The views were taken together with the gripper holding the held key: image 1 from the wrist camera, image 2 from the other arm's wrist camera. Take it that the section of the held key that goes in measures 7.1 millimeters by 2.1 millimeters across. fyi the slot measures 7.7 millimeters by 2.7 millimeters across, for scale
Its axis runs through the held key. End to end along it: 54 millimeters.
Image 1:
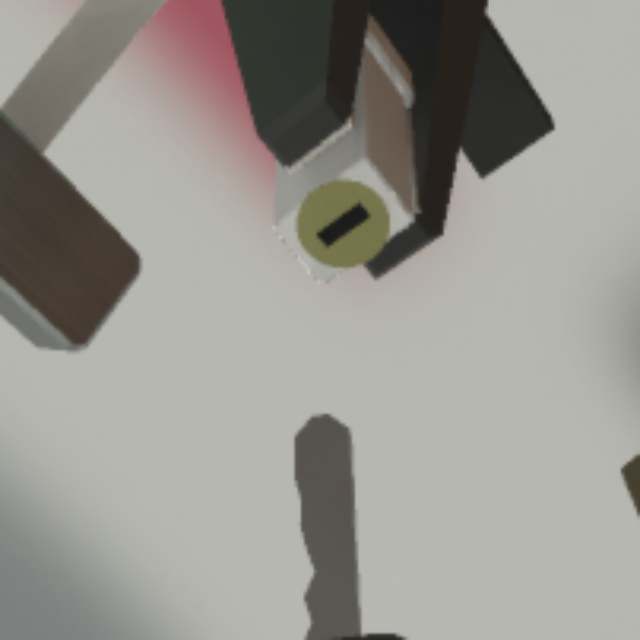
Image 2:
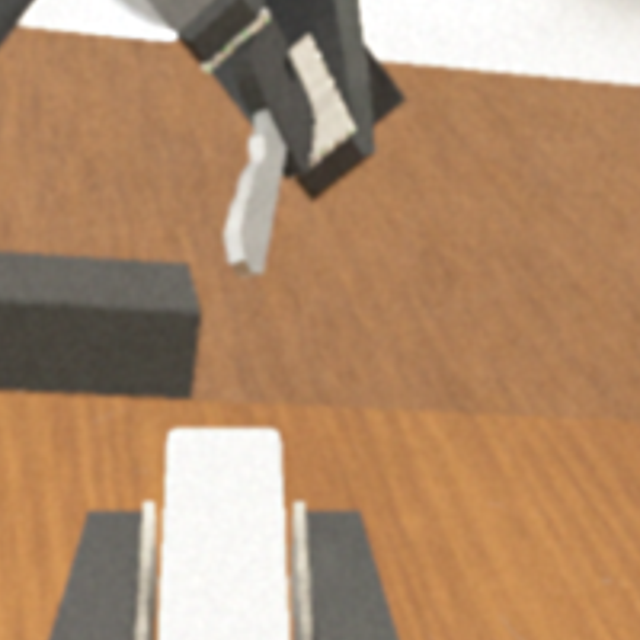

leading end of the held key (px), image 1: (321, 420)
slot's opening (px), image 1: (343, 225)
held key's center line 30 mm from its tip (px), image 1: (328, 618)
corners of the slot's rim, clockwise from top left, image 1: (315, 233), (359, 201), (371, 216), (327, 247)
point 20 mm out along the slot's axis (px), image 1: (344, 308)
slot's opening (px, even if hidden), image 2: (224, 488)
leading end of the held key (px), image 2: (240, 267)
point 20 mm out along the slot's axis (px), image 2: (224, 380)
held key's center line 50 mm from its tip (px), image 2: (280, 74)
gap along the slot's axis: 36.7 mm
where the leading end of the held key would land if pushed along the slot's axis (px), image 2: (243, 451)
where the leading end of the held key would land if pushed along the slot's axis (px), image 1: (322, 257)

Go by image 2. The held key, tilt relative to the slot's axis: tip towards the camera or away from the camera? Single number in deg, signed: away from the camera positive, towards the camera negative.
4

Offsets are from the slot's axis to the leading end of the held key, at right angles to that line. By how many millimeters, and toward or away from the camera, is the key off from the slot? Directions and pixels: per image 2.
5.3 mm toward the camera.

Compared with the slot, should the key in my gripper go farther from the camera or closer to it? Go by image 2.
It should go farther from the camera.

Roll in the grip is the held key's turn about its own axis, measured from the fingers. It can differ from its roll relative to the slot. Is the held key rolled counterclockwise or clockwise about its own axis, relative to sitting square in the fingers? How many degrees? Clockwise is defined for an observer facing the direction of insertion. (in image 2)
counterclockwise, 12°

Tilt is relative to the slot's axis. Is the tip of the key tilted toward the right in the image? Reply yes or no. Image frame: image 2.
no

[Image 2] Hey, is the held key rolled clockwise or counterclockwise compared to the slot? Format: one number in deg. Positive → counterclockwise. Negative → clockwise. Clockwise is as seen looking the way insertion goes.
-27

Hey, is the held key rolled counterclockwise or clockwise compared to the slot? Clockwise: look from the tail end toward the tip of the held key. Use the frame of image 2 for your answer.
clockwise

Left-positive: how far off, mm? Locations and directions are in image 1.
2.9 mm

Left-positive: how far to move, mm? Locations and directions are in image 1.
-2.9 mm
